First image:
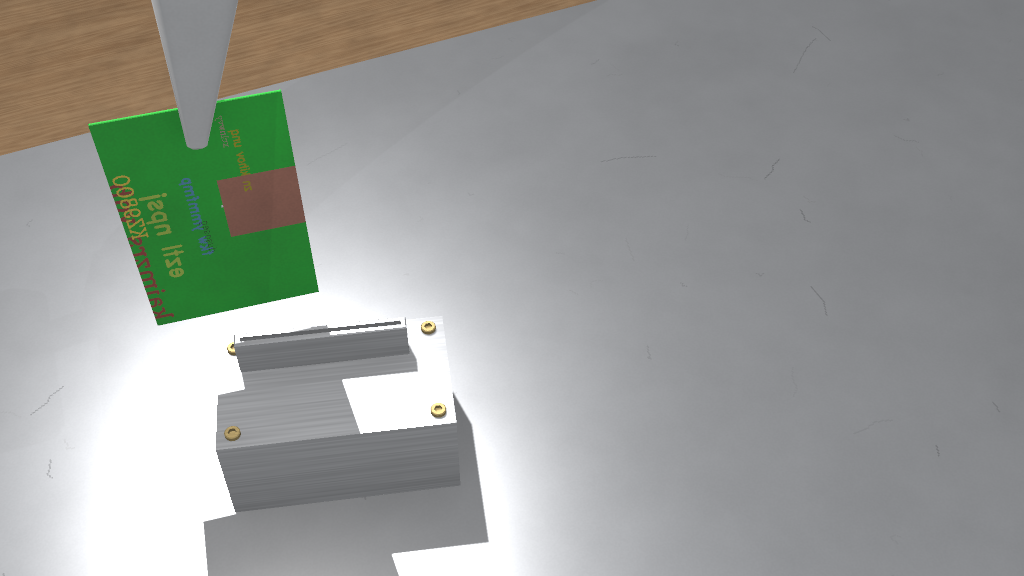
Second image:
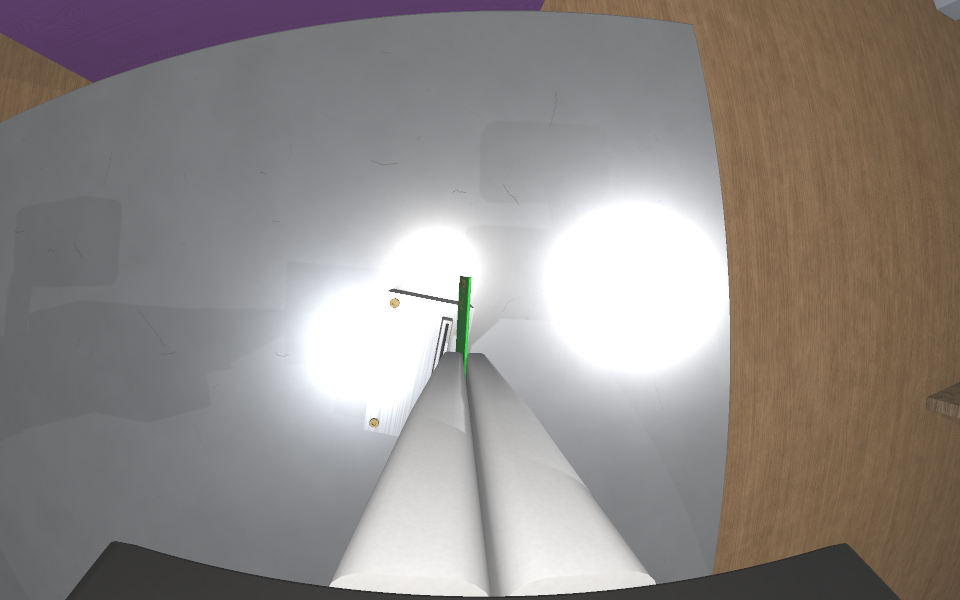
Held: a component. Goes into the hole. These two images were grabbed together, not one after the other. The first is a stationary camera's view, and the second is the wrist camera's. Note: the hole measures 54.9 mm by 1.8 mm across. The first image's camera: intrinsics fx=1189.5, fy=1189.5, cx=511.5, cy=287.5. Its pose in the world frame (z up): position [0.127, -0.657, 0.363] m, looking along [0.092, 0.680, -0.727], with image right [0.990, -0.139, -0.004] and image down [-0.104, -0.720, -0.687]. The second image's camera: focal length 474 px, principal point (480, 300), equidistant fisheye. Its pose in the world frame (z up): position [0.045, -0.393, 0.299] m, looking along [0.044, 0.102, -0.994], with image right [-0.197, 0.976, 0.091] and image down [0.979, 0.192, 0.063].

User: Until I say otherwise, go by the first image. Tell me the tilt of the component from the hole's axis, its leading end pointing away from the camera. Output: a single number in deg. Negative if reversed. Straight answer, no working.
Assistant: 1
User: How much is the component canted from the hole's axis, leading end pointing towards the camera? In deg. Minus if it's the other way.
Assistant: -1
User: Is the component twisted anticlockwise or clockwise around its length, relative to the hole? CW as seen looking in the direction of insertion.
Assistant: Anticlockwise
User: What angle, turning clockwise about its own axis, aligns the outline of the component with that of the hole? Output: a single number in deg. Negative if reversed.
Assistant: 8
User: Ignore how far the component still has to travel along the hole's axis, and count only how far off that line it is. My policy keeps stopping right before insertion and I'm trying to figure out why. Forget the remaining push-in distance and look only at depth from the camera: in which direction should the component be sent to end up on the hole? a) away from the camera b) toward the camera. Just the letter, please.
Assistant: b
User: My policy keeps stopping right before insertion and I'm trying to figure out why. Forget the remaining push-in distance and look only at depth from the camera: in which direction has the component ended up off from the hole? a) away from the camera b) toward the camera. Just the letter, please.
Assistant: a
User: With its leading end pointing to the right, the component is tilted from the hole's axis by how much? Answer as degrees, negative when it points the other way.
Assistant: 0
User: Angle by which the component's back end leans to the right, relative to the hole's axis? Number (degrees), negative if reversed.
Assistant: 0
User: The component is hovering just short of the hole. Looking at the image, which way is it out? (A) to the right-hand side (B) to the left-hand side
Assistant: B
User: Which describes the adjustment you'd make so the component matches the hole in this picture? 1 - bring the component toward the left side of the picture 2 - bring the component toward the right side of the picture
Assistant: 2
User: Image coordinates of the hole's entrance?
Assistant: (320, 330)
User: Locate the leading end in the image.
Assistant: (239, 308)
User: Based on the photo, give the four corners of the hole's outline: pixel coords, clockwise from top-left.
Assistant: (241, 337), (398, 320), (399, 324), (241, 341)
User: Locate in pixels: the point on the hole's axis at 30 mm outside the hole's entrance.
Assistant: (309, 269)
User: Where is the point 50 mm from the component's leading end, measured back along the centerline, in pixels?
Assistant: (210, 199)
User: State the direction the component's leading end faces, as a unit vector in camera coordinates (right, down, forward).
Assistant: [0.01, 0.67, 0.74]
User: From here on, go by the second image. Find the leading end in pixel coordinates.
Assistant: (457, 331)
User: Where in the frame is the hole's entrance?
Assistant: (437, 375)
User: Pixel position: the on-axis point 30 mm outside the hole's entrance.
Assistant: (437, 389)
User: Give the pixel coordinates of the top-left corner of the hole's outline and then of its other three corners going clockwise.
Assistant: (445, 324), (448, 325), (429, 423), (426, 423)
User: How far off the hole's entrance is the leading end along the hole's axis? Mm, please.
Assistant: 10 mm
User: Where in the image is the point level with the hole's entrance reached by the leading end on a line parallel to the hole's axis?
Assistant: (456, 328)
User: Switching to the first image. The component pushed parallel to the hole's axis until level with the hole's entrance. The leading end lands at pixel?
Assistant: (244, 327)
